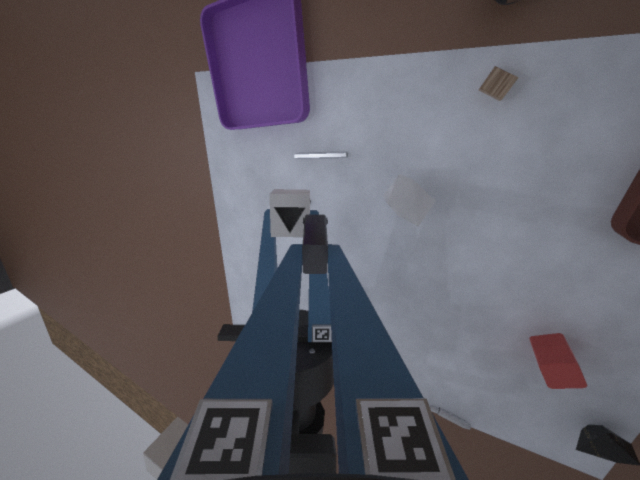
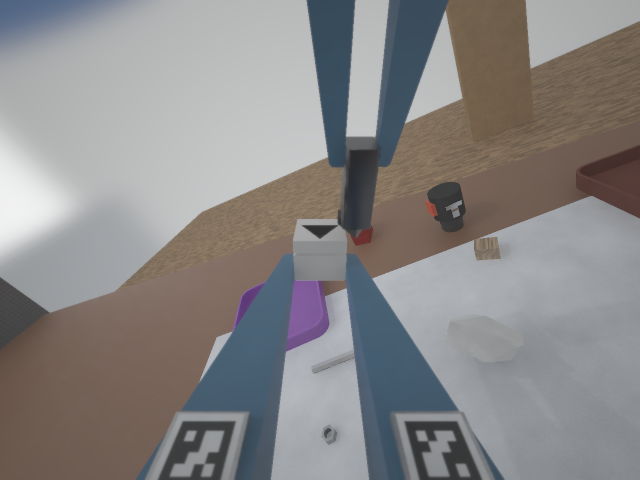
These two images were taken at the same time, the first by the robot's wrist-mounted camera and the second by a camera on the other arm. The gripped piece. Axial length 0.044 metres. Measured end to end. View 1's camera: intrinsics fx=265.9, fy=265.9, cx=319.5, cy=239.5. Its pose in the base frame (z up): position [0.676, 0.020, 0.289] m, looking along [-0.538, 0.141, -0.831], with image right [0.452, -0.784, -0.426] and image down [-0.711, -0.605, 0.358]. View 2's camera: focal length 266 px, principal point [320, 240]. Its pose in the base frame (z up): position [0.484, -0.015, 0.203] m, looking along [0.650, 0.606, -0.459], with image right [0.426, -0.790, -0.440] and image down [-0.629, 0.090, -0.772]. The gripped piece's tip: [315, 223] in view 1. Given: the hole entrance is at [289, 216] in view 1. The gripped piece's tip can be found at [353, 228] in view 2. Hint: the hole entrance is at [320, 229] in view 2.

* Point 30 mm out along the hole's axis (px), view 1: [285, 228]
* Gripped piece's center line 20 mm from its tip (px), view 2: [356, 194]
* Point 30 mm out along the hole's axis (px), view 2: [320, 172]
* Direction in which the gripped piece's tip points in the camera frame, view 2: [0.00, 0.80, 0.59]
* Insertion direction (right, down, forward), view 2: [0.00, 0.90, 0.43]
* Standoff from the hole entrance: 2.0 mm
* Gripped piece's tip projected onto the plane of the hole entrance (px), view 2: [353, 232]
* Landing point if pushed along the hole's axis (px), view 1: [315, 222]
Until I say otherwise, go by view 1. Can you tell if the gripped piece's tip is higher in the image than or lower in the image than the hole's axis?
Lower
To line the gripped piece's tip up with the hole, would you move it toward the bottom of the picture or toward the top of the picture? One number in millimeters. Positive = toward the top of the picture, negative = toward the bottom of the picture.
4.7
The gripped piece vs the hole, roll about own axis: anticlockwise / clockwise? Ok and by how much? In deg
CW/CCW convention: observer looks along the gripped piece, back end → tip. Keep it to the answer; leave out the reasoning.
1° anticlockwise
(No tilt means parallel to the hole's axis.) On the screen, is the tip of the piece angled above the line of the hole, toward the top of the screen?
Yes
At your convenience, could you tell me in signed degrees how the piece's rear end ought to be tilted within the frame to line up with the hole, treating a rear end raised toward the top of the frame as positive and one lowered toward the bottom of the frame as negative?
+11°
